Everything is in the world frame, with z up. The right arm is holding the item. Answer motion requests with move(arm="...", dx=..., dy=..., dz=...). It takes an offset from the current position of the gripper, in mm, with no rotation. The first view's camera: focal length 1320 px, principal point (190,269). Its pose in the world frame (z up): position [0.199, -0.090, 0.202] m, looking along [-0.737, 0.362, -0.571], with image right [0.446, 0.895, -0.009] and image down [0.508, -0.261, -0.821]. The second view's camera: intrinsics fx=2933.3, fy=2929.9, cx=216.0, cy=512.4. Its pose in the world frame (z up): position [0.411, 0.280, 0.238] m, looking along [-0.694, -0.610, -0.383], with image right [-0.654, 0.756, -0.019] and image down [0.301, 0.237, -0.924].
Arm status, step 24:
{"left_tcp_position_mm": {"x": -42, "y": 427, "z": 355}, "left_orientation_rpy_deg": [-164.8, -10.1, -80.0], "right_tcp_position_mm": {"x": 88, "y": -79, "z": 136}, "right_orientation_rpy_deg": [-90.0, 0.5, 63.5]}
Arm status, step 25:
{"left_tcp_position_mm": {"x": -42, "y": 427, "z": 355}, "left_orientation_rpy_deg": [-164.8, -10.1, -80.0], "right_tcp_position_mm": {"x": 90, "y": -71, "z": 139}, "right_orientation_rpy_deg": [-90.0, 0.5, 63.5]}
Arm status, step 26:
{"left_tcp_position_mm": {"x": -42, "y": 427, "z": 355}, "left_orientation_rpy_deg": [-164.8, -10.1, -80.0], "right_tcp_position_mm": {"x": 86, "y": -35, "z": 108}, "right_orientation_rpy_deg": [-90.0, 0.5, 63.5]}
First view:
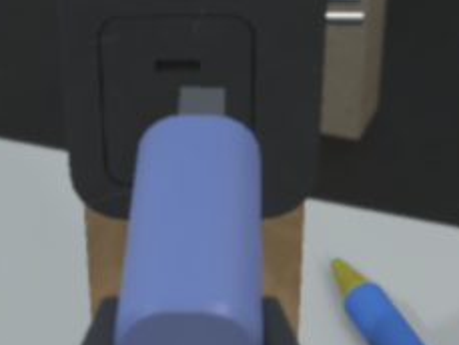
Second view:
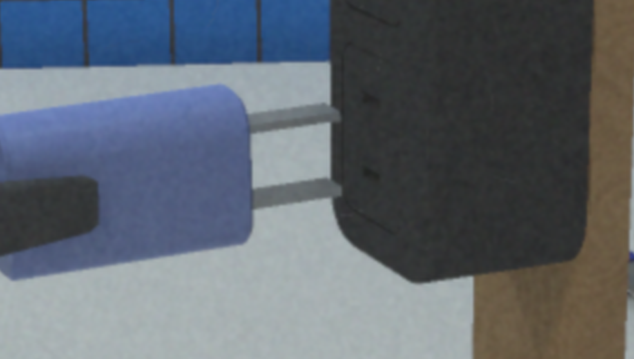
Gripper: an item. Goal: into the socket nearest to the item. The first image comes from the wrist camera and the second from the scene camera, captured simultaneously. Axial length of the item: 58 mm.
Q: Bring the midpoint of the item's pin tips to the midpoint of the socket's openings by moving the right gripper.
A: move(arm="right", dx=-9, dy=0, dz=0)
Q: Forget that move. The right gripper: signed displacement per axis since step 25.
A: {"x": -4, "y": 36, "z": -31}
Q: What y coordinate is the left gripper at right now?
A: 427 mm
